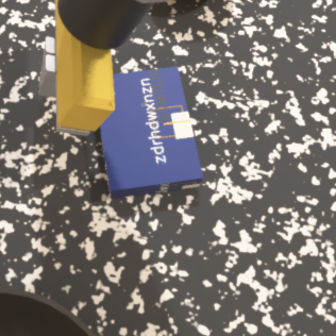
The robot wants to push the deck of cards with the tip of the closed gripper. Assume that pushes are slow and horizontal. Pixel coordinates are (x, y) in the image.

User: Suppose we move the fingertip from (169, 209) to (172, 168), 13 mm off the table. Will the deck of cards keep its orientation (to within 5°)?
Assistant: No.
